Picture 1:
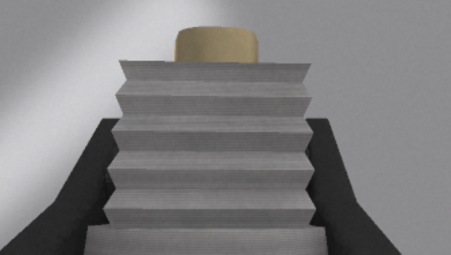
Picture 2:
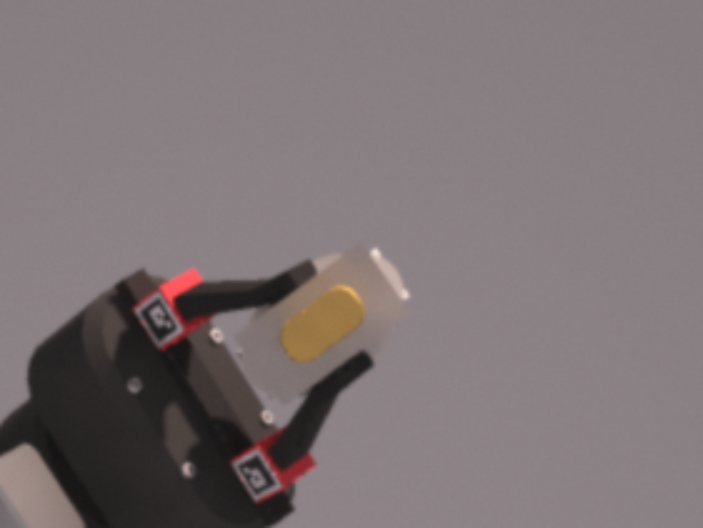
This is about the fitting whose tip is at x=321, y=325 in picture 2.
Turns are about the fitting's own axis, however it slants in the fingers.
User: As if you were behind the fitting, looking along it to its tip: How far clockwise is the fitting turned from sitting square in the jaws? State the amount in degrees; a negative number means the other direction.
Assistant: 4
